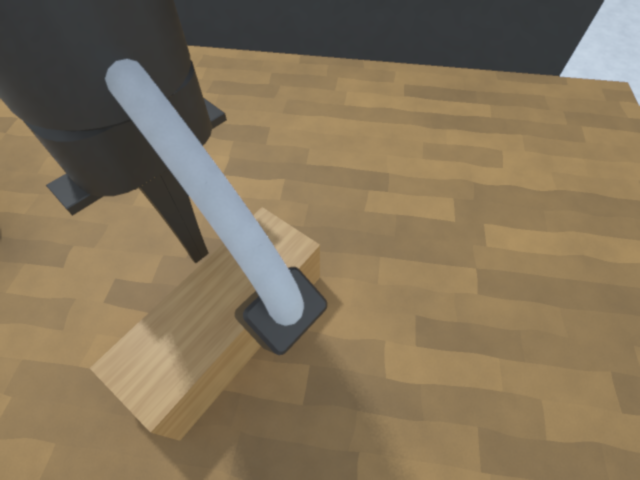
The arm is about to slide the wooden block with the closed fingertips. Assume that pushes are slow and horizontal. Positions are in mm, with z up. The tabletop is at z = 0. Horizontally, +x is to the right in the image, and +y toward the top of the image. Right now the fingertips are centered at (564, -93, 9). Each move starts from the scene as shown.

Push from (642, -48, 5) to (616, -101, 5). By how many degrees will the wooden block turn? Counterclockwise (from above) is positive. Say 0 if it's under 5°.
0

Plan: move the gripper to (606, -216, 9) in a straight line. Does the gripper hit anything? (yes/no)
yes
